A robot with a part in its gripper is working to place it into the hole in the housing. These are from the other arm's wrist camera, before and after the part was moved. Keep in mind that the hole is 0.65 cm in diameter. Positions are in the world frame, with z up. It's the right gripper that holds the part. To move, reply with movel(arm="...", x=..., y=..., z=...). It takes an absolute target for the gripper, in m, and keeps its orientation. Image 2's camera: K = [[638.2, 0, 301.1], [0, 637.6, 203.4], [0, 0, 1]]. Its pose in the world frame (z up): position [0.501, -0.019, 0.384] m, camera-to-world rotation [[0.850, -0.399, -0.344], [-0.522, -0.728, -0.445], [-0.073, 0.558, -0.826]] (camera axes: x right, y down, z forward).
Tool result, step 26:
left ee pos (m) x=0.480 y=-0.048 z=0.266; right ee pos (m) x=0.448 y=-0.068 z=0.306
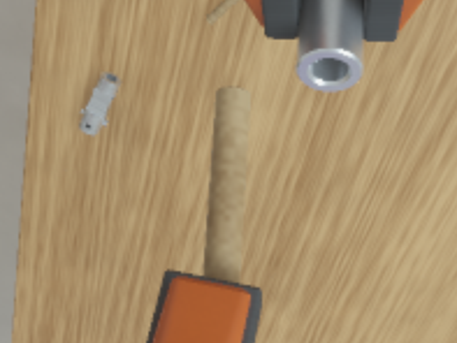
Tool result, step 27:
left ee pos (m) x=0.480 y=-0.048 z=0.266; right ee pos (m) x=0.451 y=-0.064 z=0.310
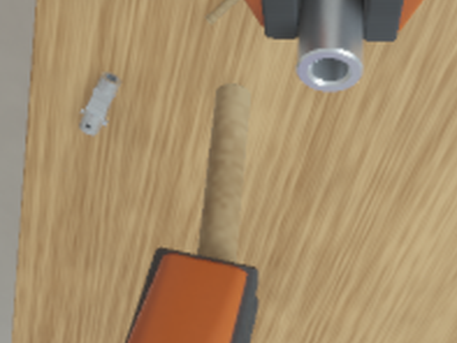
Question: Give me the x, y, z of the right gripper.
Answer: x=0.451 y=-0.064 z=0.310

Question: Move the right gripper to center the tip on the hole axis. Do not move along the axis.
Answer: movel(arm="right", x=0.467, y=-0.070, z=0.311)
